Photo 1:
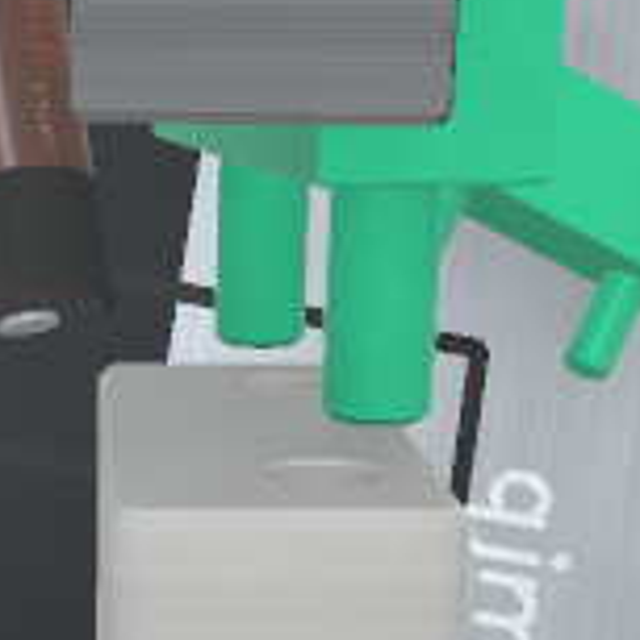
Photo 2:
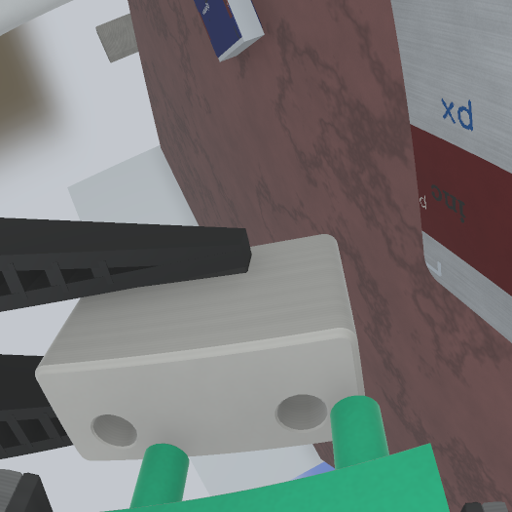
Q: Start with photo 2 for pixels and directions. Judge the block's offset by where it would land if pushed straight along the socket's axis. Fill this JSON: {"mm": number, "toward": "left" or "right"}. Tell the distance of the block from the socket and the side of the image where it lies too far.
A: {"mm": 8.2, "toward": "right"}
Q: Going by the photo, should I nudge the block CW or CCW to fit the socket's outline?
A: Nudge it 10° CW.
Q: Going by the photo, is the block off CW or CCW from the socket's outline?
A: It's off 10° CCW.
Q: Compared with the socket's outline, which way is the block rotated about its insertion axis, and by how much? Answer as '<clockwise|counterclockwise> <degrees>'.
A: counterclockwise 10
